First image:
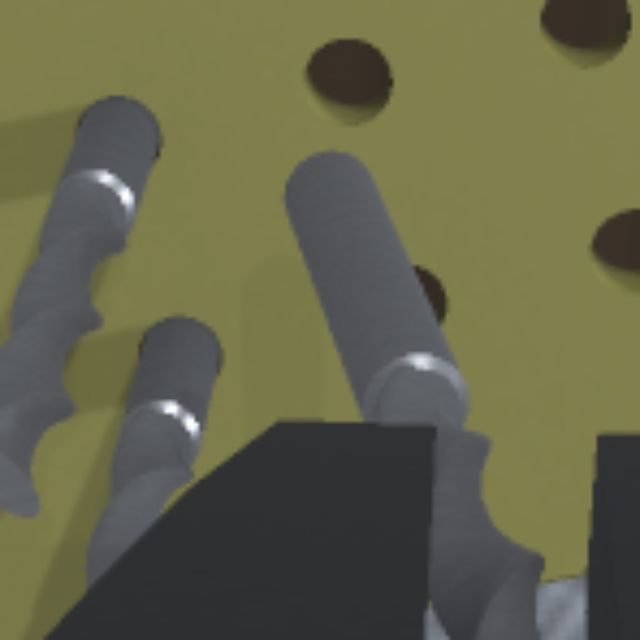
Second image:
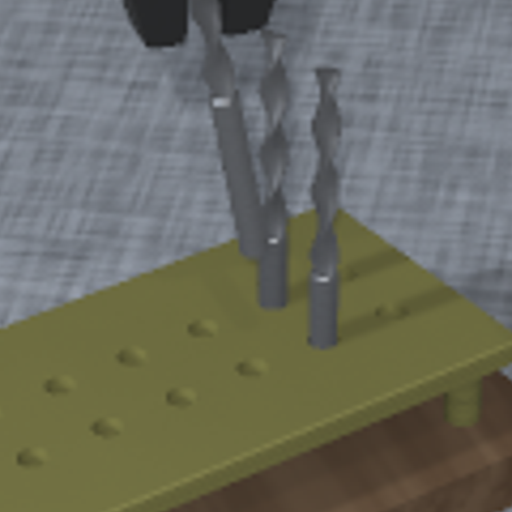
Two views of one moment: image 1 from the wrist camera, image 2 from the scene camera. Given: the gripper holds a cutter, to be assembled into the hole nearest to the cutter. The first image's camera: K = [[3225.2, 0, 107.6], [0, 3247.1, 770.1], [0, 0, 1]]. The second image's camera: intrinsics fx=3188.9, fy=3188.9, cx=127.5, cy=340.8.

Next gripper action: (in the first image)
Tilt the cutter's back end 10° left, pivoting on its leading end. Move the cutter 1 mm away from the camera. Then push it straight in.
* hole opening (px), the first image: (347,82)
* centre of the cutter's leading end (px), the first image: (328,192)
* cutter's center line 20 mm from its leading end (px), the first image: (398,364)
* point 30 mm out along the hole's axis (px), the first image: (314,307)
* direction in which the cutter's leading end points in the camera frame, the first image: [-0.07, -0.47, 0.88]
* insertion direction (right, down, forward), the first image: [0.11, -0.48, 0.87]
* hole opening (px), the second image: (253,368)
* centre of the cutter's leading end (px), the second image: (255,251)
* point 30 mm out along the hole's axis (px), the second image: (253,171)
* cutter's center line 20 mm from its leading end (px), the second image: (229,123)
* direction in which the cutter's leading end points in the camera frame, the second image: [0.19, 0.77, 0.61]
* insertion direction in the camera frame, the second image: [0.02, 0.83, 0.56]
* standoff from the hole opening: 19 mm
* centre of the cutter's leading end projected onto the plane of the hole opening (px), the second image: (255,371)
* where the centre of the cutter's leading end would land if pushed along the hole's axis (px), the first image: (348,65)
